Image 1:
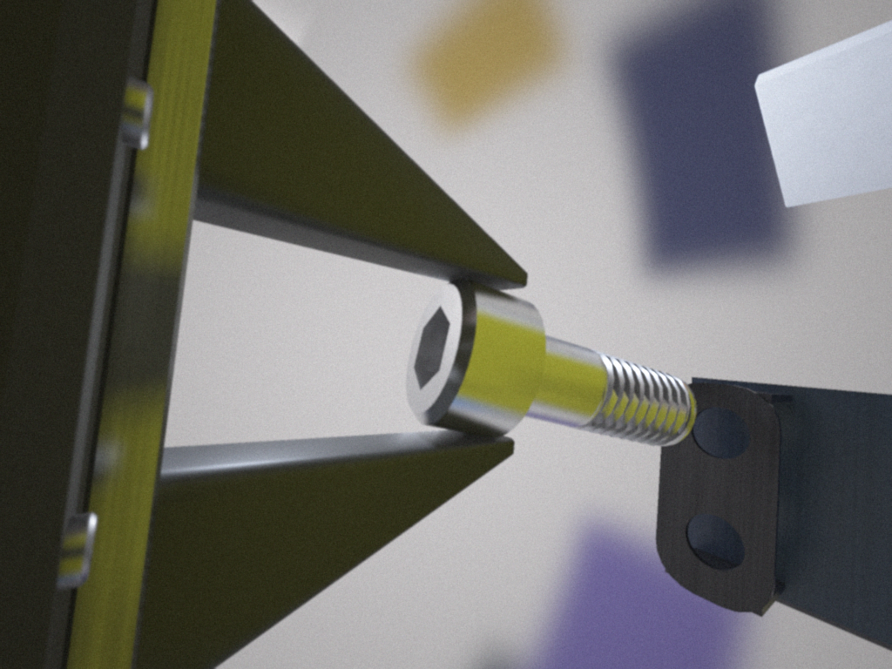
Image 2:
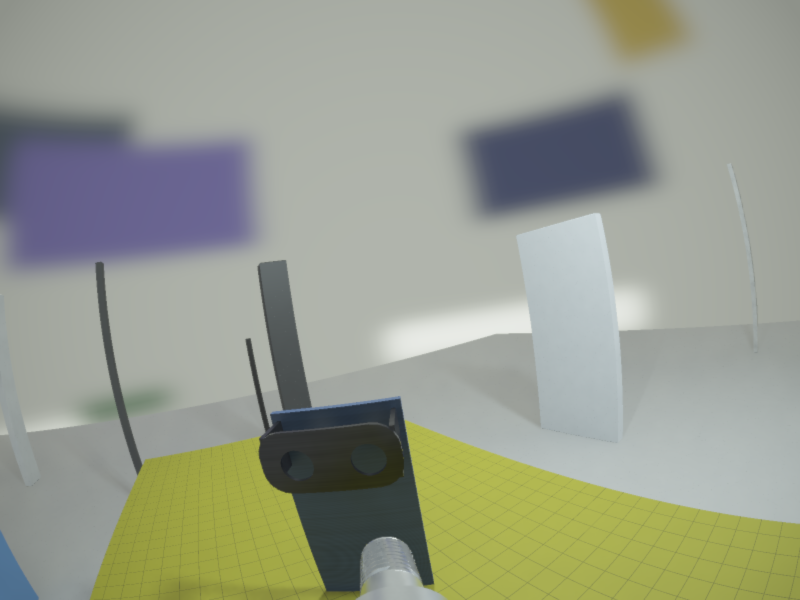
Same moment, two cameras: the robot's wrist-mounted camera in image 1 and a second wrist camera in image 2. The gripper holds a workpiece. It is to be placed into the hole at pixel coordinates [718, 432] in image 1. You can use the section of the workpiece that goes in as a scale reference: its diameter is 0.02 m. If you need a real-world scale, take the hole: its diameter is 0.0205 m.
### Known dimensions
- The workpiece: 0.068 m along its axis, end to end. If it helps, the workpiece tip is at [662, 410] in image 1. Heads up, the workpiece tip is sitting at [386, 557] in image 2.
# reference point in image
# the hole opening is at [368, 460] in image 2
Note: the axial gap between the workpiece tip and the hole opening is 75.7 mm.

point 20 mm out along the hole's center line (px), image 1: [699, 435]
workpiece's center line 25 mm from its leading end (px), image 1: [591, 390]
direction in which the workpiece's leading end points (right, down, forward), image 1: [0.90, 0.26, 0.36]
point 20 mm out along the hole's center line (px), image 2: [365, 476]
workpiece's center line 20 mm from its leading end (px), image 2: [390, 580]
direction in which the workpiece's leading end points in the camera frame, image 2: [-0.10, 0.29, 0.95]
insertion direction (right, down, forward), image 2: [0.01, 0.00, 1.00]
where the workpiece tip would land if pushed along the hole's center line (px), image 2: [392, 471]
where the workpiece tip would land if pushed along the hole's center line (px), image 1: [749, 407]

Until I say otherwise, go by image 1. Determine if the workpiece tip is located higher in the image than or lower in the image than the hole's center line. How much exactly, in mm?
9 mm higher

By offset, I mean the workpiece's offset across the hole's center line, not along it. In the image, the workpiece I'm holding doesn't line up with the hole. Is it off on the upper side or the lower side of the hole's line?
upper

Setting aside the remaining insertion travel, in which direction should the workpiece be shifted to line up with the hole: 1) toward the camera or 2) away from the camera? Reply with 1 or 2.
2

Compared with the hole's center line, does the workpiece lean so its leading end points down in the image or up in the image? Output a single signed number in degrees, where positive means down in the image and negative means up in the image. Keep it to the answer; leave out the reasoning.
13

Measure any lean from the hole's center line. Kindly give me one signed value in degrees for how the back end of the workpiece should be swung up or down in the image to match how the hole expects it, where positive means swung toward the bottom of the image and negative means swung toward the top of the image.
+13°

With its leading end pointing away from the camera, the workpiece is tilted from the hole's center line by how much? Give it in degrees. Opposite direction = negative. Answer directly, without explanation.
-13

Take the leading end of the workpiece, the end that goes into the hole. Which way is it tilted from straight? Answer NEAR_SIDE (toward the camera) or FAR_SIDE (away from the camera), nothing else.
NEAR_SIDE

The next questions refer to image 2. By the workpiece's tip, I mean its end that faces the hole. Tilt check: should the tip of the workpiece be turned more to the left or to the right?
right

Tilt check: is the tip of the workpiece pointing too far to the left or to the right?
left
